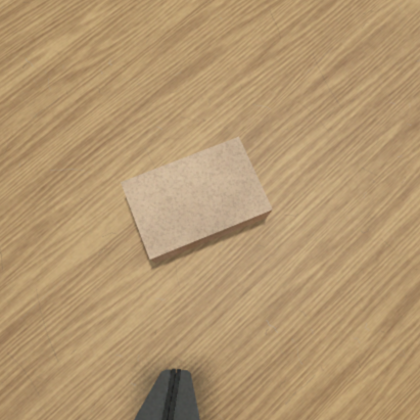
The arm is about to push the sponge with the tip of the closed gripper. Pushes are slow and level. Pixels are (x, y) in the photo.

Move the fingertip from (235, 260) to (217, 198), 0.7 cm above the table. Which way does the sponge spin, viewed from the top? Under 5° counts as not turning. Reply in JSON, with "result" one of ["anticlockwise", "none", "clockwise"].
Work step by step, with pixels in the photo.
In the photo, it goes mostly up.
The center of mass is at (196, 200).
The push's line passes right of the center of mass.
Pushing up, right of the center of mass, turns it counterclockwise.
Answer: {"result": "anticlockwise"}
